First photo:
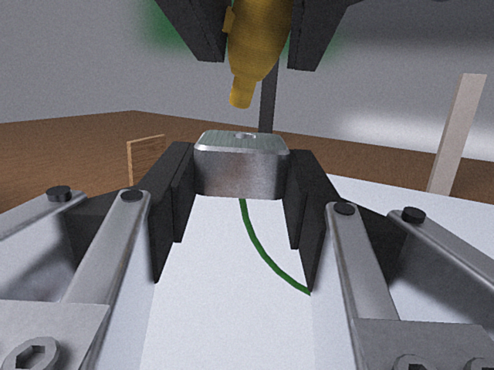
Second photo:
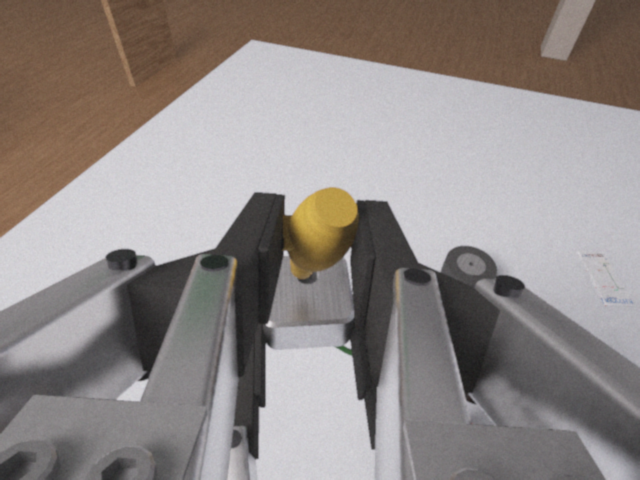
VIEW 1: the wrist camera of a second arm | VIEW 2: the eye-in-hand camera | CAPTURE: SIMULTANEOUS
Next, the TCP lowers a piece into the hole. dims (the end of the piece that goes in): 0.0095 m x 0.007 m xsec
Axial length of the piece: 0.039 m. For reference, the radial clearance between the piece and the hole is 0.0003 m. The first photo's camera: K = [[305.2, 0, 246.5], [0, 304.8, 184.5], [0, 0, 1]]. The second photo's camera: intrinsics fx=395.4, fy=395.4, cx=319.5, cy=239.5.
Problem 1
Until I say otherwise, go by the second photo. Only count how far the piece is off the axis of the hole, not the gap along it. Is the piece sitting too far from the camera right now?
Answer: No
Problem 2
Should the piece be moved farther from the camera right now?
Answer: Yes
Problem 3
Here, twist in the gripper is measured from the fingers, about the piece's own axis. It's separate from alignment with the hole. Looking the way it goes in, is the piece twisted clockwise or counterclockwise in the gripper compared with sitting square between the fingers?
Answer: It's twisted counterclockwise in the gripper.
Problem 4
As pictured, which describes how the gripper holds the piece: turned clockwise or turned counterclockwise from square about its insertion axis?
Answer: It's held turned counterclockwise from square.
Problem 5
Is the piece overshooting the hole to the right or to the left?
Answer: left
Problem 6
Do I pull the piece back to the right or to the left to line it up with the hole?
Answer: right
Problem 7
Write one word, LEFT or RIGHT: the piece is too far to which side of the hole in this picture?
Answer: LEFT
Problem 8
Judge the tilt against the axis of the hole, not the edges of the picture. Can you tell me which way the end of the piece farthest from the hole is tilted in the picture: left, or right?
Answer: Right
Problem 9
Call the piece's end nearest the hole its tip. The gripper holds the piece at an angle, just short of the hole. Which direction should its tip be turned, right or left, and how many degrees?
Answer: Right, 12 degrees
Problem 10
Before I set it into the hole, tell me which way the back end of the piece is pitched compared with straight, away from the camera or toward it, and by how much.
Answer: Toward the camera by 18°
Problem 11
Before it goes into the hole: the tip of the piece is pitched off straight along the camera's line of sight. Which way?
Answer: Away from the lens
